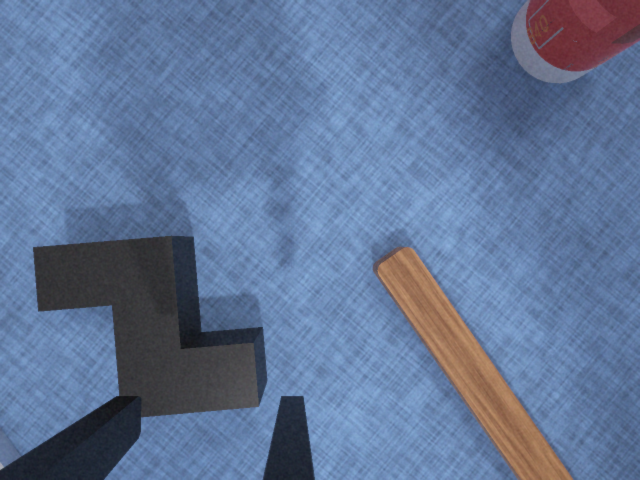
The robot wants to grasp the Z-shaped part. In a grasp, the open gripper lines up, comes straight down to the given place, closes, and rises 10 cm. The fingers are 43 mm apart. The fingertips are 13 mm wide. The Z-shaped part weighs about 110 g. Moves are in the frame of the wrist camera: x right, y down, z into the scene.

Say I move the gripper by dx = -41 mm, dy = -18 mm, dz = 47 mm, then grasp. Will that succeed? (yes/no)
no

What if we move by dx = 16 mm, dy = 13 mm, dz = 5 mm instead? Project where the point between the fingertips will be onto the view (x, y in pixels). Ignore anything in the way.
[266, 449]

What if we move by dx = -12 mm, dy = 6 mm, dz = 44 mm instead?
[210, 385]

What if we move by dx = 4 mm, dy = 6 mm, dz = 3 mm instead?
[227, 430]
